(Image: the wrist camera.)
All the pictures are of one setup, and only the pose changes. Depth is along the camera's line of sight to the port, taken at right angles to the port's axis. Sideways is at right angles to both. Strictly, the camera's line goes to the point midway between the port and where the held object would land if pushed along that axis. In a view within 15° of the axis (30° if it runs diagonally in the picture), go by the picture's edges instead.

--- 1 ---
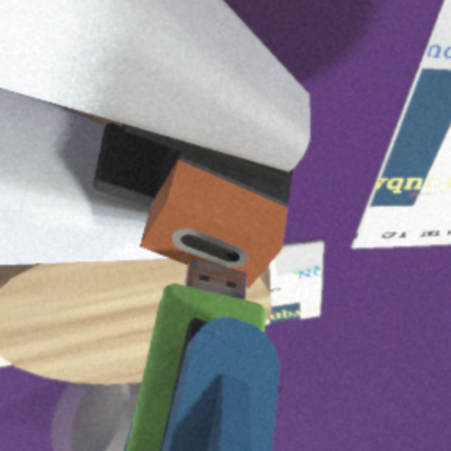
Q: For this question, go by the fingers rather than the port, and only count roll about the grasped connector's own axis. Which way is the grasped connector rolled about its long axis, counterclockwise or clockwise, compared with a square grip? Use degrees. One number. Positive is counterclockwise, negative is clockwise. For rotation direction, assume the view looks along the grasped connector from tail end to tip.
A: +11.9

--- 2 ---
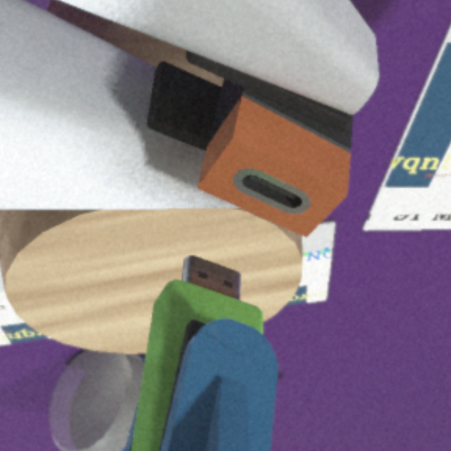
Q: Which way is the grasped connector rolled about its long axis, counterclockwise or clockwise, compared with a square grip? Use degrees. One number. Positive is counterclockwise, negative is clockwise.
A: -0.2

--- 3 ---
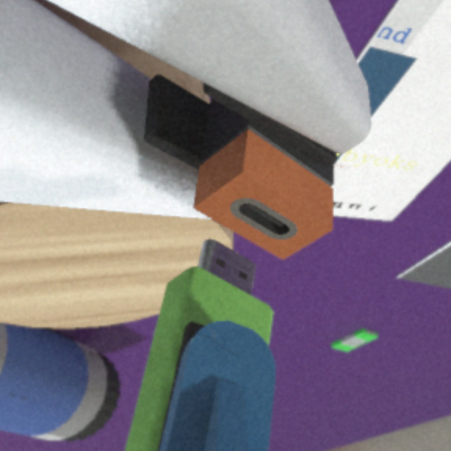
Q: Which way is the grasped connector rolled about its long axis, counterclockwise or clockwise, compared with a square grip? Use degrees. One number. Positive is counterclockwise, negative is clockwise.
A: -11.6

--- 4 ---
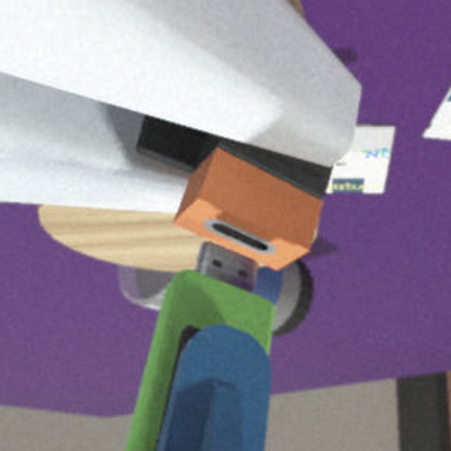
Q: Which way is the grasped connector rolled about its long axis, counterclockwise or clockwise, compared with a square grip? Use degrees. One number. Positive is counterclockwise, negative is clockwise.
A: 0.0

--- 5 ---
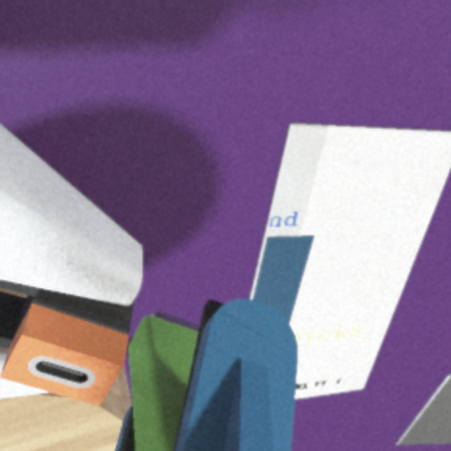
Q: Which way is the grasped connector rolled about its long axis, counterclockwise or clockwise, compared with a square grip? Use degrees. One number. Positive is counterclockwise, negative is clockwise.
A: -0.4

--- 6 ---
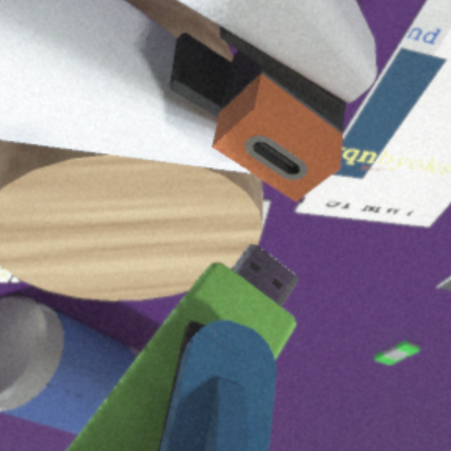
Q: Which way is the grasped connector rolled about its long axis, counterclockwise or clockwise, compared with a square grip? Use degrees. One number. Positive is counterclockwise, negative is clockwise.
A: -1.1

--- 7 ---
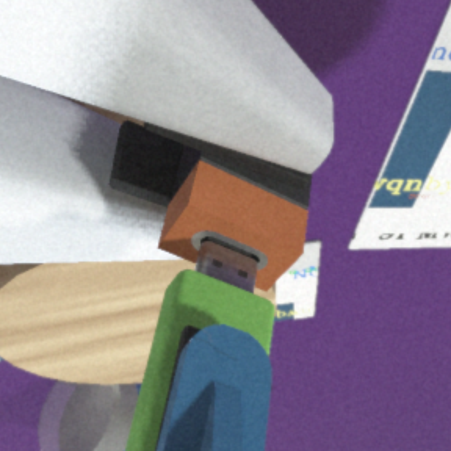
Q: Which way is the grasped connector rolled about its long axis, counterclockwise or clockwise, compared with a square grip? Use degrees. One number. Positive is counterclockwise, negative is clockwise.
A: 0.0

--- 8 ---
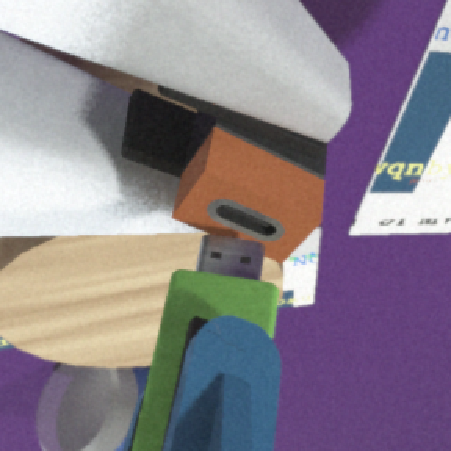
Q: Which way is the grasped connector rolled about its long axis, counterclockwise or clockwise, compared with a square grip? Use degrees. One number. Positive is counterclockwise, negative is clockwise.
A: +21.7
